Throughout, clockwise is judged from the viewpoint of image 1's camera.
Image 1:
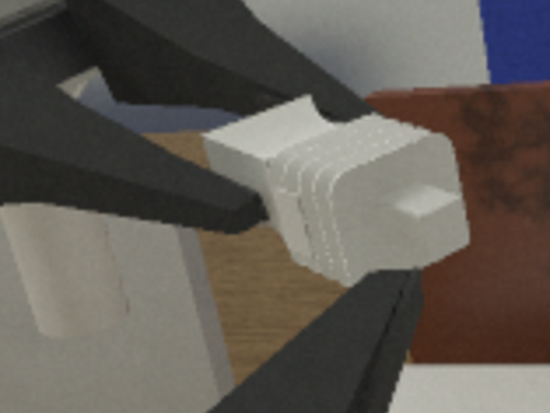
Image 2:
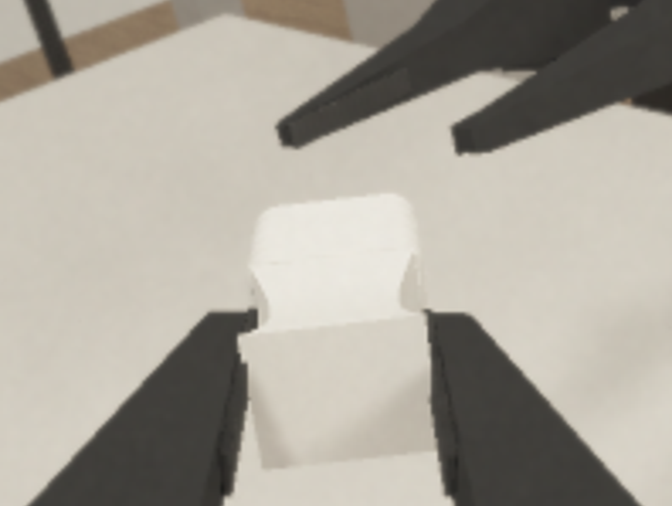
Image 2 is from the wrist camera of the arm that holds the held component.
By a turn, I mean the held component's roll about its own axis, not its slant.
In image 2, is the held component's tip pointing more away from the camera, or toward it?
Away
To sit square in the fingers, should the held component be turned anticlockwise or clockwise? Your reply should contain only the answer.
Anticlockwise
